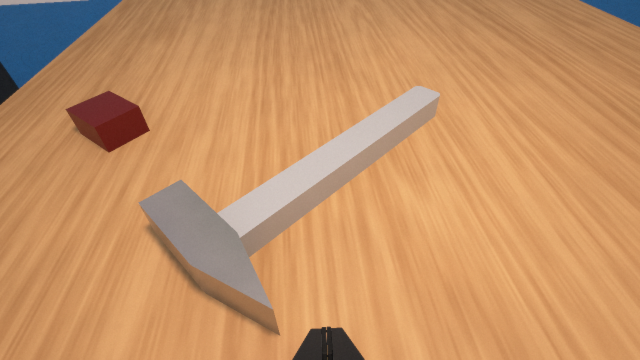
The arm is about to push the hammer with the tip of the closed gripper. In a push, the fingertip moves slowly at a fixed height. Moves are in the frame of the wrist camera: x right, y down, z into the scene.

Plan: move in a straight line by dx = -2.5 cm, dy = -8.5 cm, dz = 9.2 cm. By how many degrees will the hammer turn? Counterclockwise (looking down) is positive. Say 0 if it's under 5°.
25
